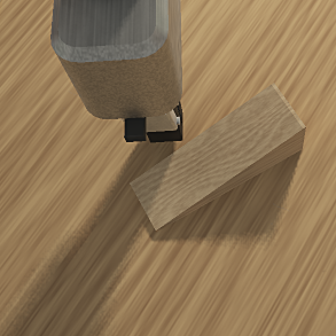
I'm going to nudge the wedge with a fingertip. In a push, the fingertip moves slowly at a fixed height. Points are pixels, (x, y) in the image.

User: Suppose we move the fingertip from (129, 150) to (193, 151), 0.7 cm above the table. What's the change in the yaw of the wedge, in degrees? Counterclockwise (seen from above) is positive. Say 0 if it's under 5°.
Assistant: 20
